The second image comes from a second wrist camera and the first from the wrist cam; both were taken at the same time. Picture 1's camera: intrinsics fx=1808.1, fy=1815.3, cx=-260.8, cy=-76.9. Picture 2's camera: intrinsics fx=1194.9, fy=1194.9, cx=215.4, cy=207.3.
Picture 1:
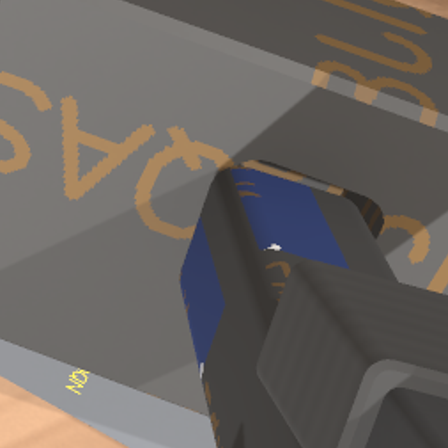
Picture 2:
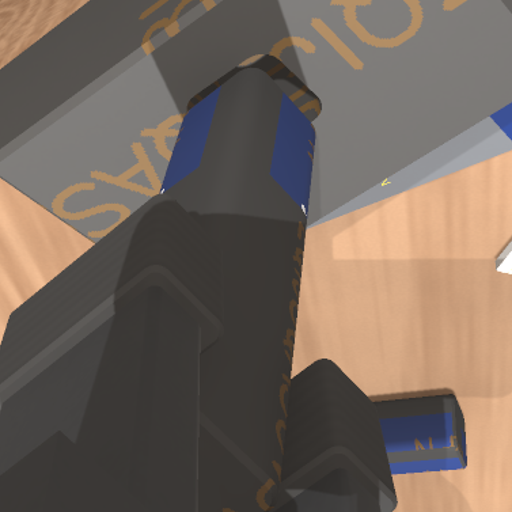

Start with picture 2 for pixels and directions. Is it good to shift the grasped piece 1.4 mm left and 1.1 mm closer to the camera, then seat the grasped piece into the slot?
Not yet. That move goes the wrong way. Swing the grasped piece's tail end 10° right and 17° farther from the camera, pivoting on its tip. Turn it 3° clockwise, as seen from its tail end. Shift the grasped piece 1.4 mm right and 1.1 mm closer to the camera. Then slide it straight in.
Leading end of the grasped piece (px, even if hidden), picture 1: [269, 249]
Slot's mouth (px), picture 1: [285, 237]
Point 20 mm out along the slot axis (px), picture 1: [286, 362]
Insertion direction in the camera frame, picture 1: [0.25, -0.47, 0.84]
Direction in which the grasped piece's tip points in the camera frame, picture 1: [0.16, -0.17, 0.97]
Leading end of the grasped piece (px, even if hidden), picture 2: [249, 127]
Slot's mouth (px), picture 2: [254, 108]
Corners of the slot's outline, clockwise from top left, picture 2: [177, 107], [265, 46], [330, 109], [245, 165]
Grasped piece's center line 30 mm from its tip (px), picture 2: [228, 228]
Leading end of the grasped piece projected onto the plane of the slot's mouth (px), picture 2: [247, 115]
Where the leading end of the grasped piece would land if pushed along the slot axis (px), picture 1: [269, 233]
